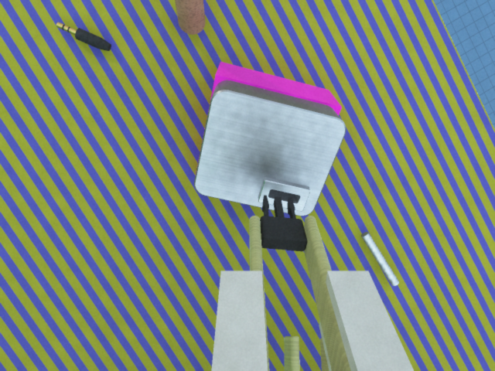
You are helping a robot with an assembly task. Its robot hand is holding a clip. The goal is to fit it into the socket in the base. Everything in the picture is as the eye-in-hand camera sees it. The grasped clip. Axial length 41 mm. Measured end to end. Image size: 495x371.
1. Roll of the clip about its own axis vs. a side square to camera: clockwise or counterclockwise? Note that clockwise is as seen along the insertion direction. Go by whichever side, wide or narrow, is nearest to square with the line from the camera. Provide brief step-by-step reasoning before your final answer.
Across its tip, its midline runs from [263, 198] to [290, 201]
Square to the camera, that would run from [263, 202] to [291, 197]
So it's rolled about 16° clockwise
So: clockwise
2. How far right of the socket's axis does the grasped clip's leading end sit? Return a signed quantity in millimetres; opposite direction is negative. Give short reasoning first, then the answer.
Tip at [277, 199], socket at [284, 196]
Gap along the axis ≈ 8.6 mm
Pushed straight in, it lands at [275, 192]
Its miss has a component of 7.5 px left
Scale that way ≈ 1.65 px/mm
Offset = 7.5 / 1.65 = 4.5 mm
So: -4.5
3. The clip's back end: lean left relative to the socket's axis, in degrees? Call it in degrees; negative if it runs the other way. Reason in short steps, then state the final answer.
Tip at [277, 199]
30 mm back along its center line: [281, 230]
If it were straight, that would be at [281, 230]
The difference has a component of 0.0 px right
At about 1.98 px/mm, that's 0.0 / 1.98 = 0.0 mm
Its back end leans asin(0.0 / 30) = 0° that way
So: 0
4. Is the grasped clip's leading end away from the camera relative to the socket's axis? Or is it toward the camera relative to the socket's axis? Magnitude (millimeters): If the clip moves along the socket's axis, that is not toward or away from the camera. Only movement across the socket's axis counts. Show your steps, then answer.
Tip at [277, 199], socket at [284, 196]
Gap along the axis ≈ 8.6 mm
Pushed straight in, it lands at [275, 192]
Its miss has a component of 5.2 px toward the camera
Scale that way ≈ 1.41 px/mm
Offset = 5.2 / 1.41 = 3.7 mm
So: 3.7 mm toward
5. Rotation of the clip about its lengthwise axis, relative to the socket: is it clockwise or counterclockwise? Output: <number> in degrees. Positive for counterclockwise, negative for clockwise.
8
